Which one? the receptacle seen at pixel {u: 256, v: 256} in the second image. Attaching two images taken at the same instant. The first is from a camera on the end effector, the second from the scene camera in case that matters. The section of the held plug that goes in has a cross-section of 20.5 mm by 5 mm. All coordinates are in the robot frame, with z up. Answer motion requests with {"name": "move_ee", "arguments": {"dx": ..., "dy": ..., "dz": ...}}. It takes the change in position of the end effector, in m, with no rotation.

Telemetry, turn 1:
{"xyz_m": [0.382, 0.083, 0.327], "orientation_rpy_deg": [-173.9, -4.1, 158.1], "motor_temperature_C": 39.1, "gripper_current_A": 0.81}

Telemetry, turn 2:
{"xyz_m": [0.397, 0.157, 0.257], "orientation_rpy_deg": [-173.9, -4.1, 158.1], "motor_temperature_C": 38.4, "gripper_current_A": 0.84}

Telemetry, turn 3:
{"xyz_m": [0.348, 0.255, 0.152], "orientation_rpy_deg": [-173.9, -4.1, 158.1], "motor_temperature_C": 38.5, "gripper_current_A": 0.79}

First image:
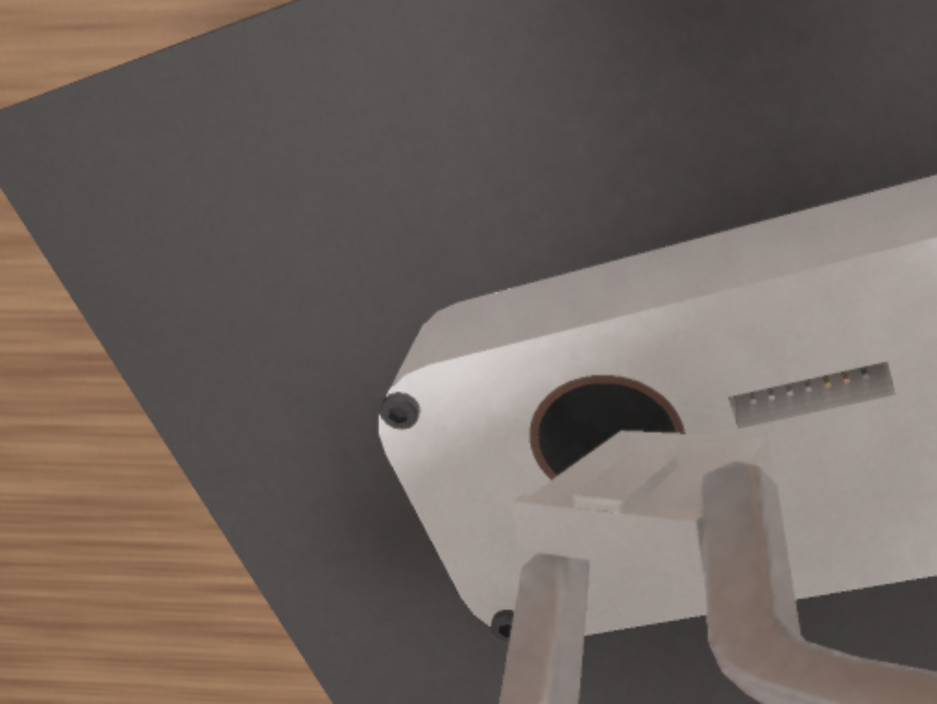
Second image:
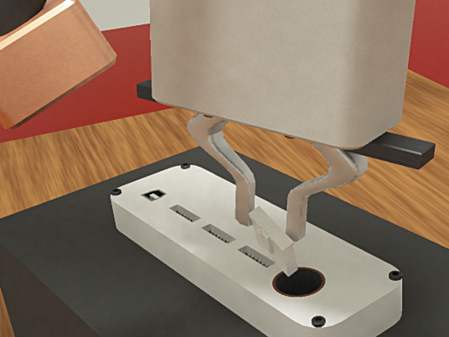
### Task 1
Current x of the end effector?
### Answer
0.348 m
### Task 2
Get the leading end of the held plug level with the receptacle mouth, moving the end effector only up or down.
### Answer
{"name": "move_ee", "arguments": {"dx": 0.000, "dy": 0.000, "dz": -0.007}}
